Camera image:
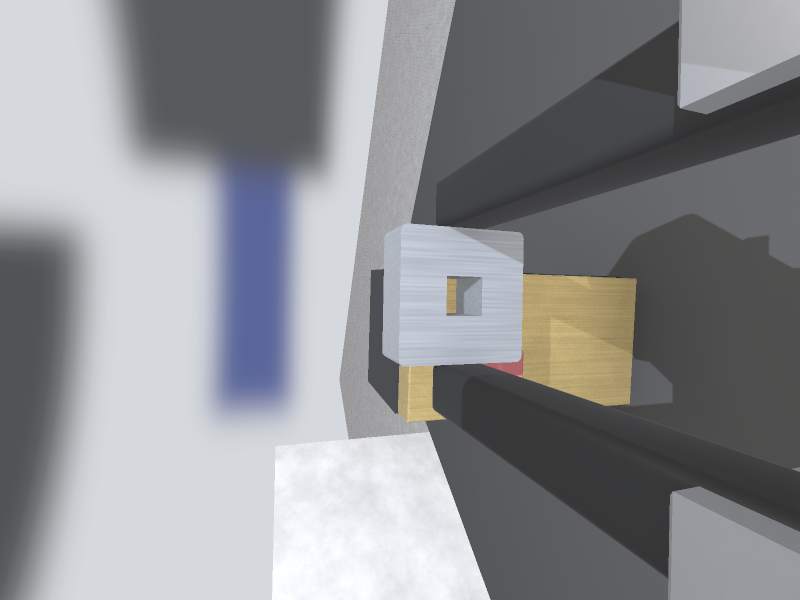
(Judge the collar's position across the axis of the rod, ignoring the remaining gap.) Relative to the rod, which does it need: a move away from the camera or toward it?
away

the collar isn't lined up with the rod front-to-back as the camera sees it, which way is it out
forward, toward the camera

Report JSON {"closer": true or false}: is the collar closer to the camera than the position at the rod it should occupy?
{"closer": true}

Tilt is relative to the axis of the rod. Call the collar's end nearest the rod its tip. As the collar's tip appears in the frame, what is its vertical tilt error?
Tip tilted down

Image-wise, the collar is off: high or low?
High

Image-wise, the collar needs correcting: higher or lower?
Lower

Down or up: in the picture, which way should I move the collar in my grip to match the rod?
down
